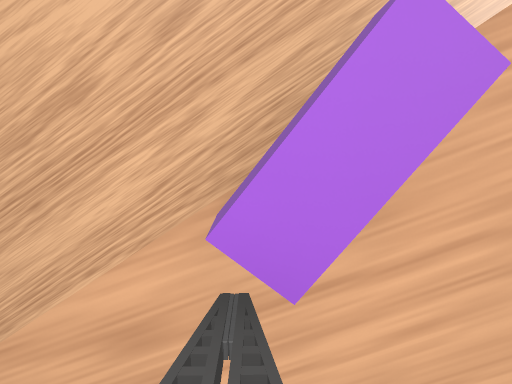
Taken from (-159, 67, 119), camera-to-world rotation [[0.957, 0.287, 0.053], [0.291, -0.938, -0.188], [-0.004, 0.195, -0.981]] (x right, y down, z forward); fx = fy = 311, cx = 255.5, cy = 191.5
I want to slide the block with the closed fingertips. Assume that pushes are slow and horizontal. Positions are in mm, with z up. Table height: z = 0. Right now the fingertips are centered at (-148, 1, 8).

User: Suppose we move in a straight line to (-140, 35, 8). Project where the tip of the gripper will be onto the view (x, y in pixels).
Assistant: (282, 228)

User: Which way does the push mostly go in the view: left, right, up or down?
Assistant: up

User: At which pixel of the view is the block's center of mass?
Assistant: (336, 152)

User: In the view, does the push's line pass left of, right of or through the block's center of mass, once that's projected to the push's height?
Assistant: Through it

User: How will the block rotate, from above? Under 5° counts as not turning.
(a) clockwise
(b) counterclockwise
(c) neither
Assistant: c

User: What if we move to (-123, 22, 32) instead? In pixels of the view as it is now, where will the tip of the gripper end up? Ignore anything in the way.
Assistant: (327, 307)

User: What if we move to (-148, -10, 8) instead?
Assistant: (226, 326)
